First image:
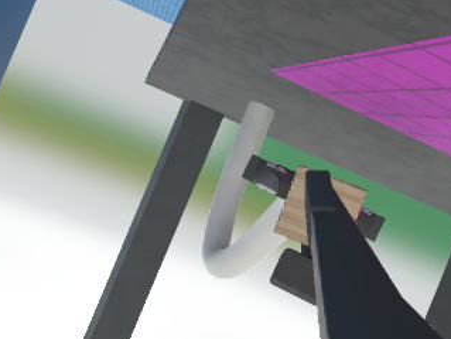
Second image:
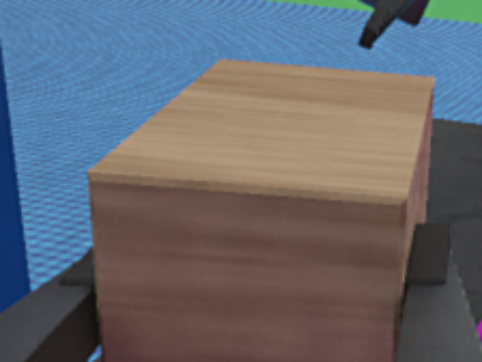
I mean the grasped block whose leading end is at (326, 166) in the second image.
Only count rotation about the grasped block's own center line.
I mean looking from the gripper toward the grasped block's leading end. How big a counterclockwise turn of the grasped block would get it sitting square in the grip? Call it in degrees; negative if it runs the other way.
+5
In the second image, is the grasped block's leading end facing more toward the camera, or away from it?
Away
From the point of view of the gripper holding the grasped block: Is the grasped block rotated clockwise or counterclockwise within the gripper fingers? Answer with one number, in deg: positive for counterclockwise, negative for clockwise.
-5
